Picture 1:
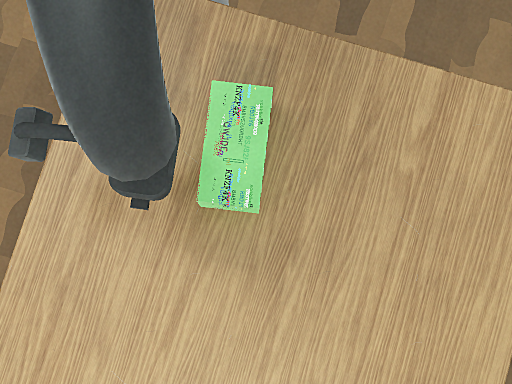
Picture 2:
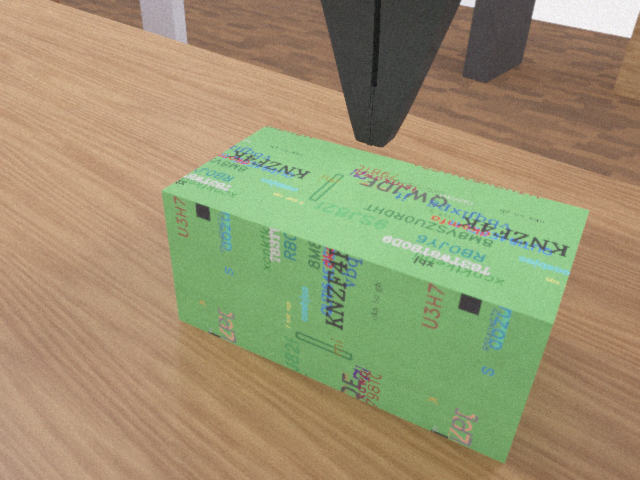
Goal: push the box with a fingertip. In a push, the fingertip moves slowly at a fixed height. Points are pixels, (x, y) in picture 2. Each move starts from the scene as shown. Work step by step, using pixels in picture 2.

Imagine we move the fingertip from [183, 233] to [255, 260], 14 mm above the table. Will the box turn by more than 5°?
Center of mass: [367, 269]
The line of the push goes through the center of mass.
That leaves almost no lever to turn it.
Answer: No

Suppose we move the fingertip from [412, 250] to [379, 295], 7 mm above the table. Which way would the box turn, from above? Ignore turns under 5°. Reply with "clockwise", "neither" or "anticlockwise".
Center of mass: [367, 269]
Looking along the push, its line passes 1 mm left of the center of mass.
That leaves almost no lever to turn it.
Answer: neither

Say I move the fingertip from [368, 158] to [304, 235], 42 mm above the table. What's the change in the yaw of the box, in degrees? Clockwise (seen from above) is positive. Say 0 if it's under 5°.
Center of mass: [367, 269]
Looking along the push, its line passes 23 mm right of the center of mass.
Pushing on the right turns it counterclockwise.
Answer: -25
